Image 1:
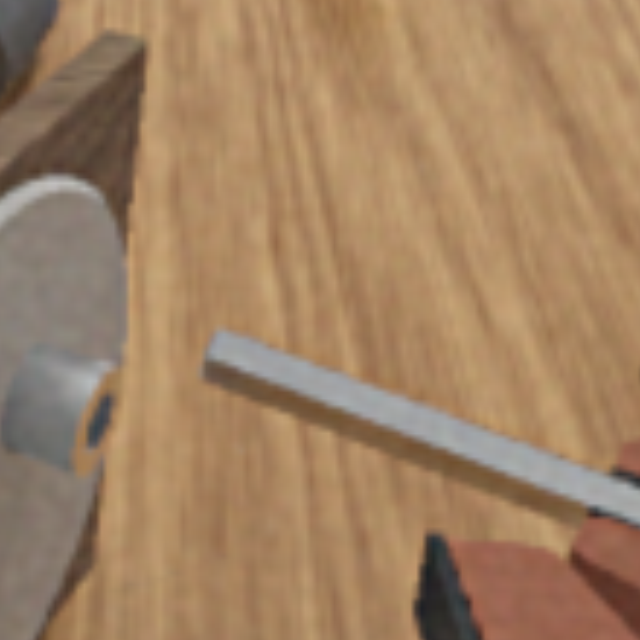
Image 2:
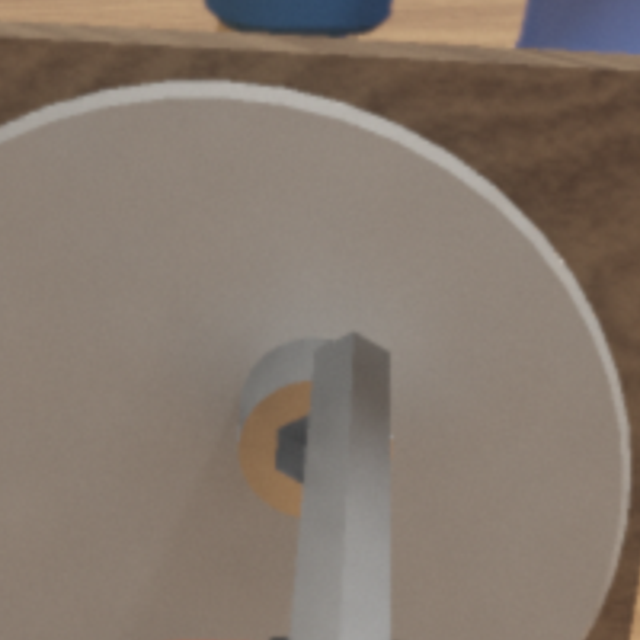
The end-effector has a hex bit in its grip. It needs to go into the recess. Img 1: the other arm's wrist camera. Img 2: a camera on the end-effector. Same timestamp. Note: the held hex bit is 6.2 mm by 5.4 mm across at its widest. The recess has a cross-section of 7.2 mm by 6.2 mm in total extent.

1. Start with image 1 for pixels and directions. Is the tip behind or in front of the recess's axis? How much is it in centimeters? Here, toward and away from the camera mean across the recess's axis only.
0.58 cm in front
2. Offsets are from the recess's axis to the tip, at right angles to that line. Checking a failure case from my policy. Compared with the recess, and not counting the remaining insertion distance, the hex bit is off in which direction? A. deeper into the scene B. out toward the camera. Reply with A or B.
B
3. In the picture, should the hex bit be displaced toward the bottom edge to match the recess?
Yes
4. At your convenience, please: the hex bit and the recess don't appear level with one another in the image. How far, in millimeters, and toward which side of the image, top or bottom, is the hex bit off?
Toward the top, 10.3 mm
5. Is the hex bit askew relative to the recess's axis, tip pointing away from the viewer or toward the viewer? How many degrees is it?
1° away
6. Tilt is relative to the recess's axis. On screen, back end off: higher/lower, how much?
Lower, 3°
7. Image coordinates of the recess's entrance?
[99, 421]
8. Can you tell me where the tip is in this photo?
[212, 352]
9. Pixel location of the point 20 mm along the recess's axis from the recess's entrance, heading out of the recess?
[280, 485]
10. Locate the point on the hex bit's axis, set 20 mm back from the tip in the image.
[404, 427]
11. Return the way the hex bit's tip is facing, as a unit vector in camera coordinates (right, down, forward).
[-0.84, -0.36, 0.41]
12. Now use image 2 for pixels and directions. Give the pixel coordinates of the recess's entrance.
[315, 450]
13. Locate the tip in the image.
[352, 369]
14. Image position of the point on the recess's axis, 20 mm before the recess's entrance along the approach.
[319, 575]
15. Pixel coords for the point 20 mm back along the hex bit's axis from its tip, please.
[346, 504]
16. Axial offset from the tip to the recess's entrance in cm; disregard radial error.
1.05 cm
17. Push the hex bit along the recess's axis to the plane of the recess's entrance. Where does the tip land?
[347, 313]
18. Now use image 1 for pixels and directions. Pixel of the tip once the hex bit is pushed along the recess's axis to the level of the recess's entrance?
[116, 321]
